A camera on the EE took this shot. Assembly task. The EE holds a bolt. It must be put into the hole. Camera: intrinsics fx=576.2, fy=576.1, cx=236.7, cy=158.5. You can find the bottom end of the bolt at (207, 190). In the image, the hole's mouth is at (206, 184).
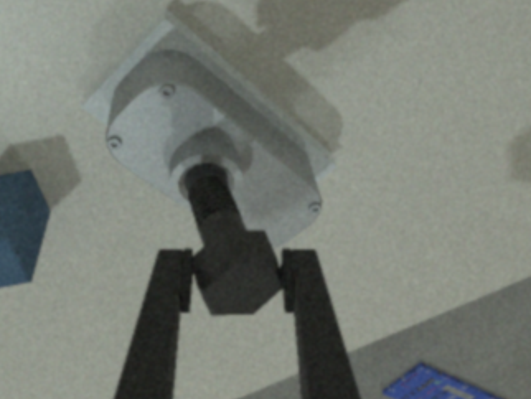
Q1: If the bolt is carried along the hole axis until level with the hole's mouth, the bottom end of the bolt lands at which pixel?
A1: (206, 172)
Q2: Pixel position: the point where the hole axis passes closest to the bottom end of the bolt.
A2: (207, 202)
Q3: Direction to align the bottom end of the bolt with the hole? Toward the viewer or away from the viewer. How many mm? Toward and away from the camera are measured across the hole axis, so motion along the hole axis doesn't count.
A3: away, 4.2 mm
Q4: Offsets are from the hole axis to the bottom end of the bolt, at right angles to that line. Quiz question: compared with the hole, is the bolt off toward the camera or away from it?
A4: Toward it
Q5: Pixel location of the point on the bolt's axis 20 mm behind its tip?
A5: (225, 239)
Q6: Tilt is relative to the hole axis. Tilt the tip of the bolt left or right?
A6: Right
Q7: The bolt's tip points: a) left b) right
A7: a
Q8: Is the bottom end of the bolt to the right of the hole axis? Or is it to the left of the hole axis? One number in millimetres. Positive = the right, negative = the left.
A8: +0.3
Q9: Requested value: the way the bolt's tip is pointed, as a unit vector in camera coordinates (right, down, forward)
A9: [-0.26, -0.56, 0.79]
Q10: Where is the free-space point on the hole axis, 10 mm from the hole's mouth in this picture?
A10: (208, 206)
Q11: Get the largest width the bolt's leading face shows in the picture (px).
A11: 42 px
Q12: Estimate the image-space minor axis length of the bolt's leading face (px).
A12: 32 px
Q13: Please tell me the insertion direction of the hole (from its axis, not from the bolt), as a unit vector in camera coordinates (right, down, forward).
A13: [-0.09, -0.58, 0.81]
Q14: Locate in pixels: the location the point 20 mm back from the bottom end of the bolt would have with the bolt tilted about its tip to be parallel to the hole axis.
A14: (211, 241)
